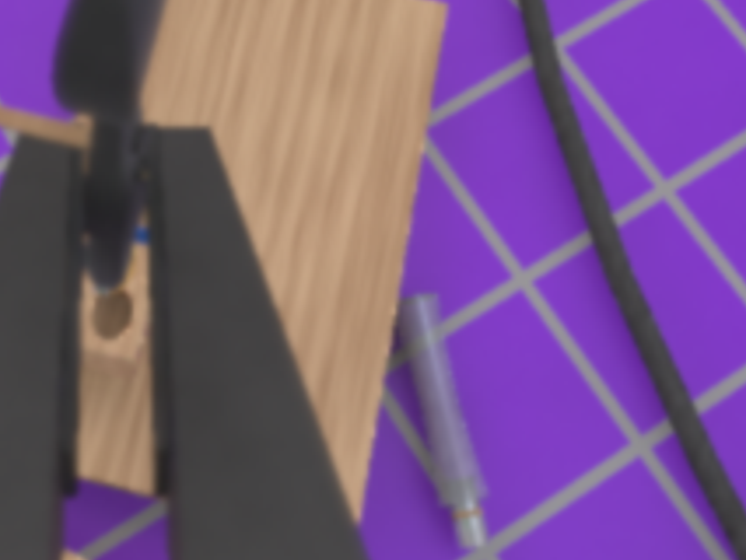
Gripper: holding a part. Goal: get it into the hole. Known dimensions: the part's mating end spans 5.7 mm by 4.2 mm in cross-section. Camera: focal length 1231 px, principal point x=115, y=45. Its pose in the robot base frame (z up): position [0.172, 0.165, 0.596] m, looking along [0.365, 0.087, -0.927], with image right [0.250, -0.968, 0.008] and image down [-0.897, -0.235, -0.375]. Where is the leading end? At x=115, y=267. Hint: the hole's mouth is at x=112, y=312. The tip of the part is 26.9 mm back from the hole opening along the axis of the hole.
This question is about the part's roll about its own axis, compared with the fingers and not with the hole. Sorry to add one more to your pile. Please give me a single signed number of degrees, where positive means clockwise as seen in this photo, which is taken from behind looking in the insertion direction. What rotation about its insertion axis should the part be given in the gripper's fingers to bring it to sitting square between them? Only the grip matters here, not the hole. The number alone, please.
-14.5

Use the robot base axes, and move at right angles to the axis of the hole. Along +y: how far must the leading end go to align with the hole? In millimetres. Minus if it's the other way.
0.1

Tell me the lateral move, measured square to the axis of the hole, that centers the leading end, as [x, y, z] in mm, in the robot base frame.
[-0.1, 0.1, 0.0]

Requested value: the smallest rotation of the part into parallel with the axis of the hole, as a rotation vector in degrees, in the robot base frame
[0, 0, 0]

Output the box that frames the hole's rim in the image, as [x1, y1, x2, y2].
[91, 286, 133, 338]

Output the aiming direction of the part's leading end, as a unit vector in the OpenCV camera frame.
[0.00, 0.38, 0.93]

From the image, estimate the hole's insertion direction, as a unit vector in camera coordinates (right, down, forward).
[-0.01, 0.37, 0.93]

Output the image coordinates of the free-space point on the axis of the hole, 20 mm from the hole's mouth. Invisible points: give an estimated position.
x=113, y=280

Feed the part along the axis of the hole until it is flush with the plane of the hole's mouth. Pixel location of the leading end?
x=113, y=312
